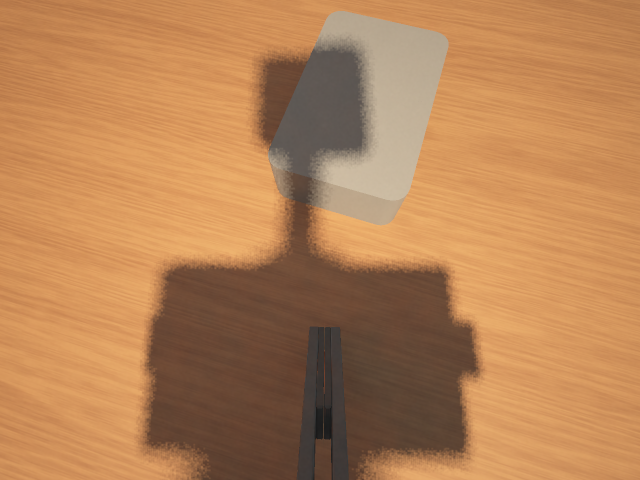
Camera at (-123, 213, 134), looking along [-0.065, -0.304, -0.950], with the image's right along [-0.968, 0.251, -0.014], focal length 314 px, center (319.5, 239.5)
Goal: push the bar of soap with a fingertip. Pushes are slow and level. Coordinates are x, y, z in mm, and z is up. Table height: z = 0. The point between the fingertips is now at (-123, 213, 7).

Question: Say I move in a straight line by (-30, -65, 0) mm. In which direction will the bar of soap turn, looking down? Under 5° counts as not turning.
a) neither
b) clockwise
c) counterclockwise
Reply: a
